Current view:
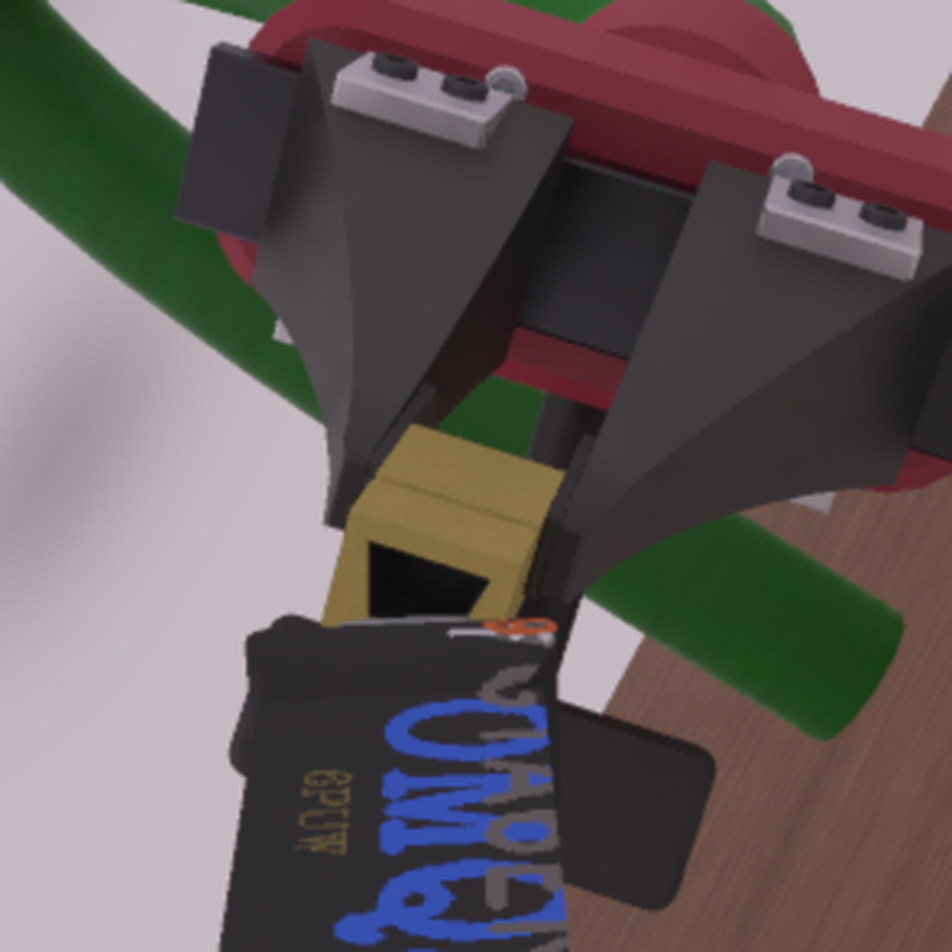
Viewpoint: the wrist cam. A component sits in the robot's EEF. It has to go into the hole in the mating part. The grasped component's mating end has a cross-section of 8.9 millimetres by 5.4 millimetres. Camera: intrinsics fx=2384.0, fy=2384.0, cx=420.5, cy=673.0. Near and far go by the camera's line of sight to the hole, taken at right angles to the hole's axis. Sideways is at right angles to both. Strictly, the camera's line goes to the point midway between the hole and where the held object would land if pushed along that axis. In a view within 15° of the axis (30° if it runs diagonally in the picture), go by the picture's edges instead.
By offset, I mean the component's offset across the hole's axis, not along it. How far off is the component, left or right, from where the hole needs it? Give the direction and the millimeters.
1 mm right
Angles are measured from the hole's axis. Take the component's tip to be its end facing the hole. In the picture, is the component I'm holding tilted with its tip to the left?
Yes
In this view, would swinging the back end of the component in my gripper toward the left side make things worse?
No
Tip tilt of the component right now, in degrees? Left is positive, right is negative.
+10.7°
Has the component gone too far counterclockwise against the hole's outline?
Yes
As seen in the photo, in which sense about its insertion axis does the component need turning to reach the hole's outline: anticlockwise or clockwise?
clockwise
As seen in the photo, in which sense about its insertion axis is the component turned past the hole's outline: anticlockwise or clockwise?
anticlockwise
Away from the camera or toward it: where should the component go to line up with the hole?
Away from it
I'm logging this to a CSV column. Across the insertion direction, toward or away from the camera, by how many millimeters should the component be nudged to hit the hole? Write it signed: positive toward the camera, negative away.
-2
